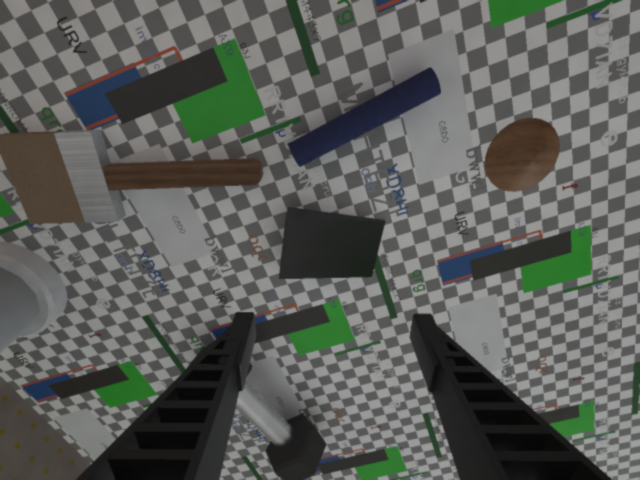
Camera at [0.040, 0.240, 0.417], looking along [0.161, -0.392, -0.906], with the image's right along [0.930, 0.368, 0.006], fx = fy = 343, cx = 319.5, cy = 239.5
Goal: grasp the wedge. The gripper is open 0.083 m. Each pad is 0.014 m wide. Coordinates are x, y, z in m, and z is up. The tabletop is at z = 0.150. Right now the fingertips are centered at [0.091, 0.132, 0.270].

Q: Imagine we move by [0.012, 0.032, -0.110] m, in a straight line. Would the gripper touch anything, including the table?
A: Yes.

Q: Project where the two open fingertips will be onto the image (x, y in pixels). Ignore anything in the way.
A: [305, 208] and [409, 209]
